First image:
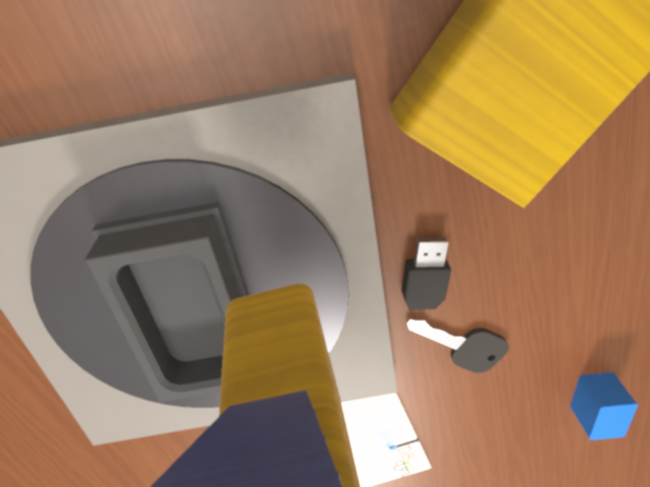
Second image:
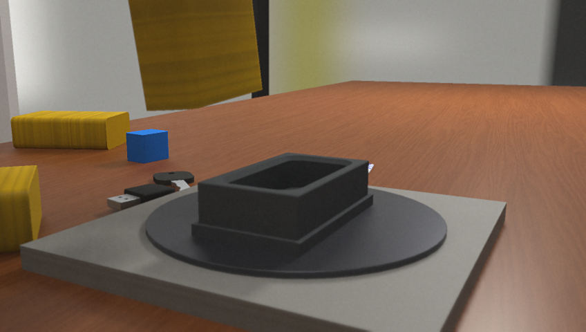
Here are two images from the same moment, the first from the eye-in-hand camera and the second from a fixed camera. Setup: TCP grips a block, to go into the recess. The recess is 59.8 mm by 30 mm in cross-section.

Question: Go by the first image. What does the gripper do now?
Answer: Swing the block's rear end 3° left and 6° to the far side, pivoting on its leading end. Move the block 37 mm left and 15 mm to the far side. Then push it straight in.
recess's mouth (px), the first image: (180, 329)
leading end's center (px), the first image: (288, 363)
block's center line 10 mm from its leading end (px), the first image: (291, 385)
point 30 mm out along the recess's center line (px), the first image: (164, 393)
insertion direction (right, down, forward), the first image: [-0.07, -0.53, 0.84]
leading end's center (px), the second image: (208, 99)
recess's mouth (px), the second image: (291, 170)
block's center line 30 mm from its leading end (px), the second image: (198, 27)
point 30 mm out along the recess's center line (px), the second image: (292, 96)
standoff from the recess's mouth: 27 mm
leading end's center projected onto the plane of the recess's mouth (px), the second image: (210, 161)
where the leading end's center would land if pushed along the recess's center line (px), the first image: (287, 308)
